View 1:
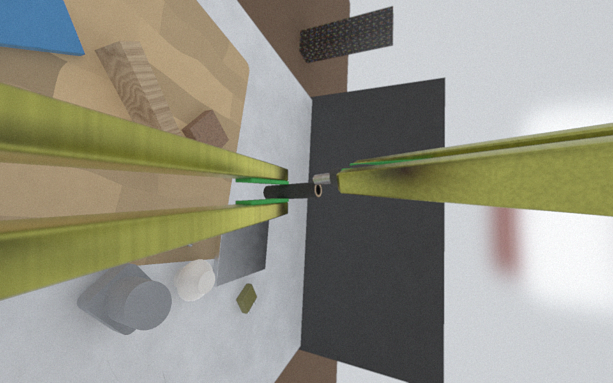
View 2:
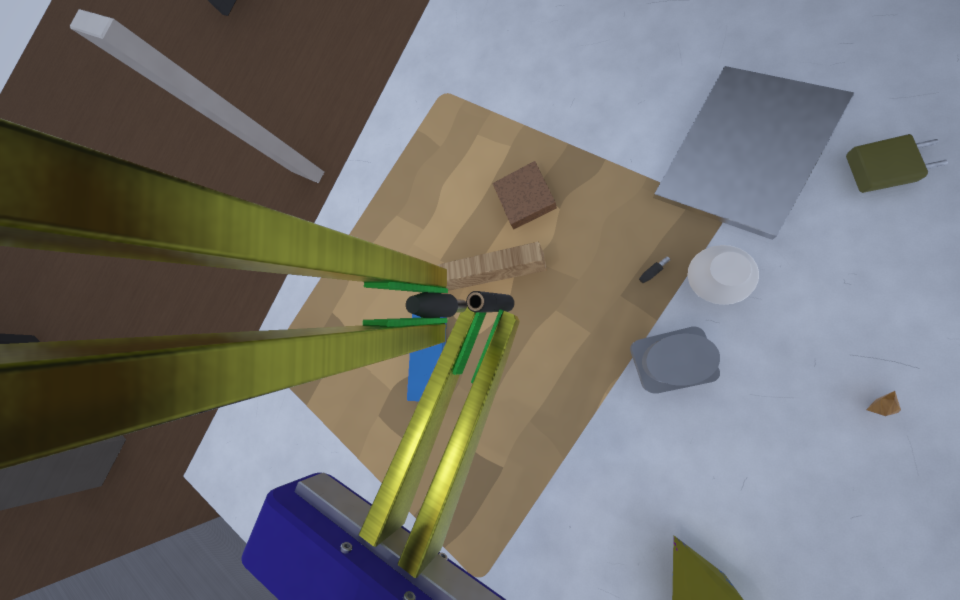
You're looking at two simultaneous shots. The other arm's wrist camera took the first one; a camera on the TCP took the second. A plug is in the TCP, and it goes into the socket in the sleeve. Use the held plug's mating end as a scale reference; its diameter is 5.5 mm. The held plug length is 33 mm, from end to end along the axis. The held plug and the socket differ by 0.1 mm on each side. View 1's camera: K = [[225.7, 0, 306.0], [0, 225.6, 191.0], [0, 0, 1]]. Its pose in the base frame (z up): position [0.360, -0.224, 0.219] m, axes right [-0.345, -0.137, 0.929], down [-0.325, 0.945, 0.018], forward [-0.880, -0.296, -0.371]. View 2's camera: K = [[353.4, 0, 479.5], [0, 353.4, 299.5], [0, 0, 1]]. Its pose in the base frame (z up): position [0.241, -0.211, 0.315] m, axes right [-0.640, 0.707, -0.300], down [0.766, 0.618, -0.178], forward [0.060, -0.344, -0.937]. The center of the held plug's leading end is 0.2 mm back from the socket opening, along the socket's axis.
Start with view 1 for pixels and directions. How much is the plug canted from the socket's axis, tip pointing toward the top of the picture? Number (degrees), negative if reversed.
-3
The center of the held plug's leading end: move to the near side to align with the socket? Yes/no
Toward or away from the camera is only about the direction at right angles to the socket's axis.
no
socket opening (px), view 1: (318, 189)
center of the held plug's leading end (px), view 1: (314, 180)
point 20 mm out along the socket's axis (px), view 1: (353, 187)
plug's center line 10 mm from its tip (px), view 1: (331, 177)
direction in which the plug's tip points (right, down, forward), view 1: [-0.83, 0.09, 0.55]
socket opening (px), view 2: (475, 301)
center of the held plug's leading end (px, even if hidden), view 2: (462, 305)
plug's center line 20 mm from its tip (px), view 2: (434, 305)
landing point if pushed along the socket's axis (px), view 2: (462, 305)
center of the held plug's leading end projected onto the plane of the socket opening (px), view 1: (314, 180)
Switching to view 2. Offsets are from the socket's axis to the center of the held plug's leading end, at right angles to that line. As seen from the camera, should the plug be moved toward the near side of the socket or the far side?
near
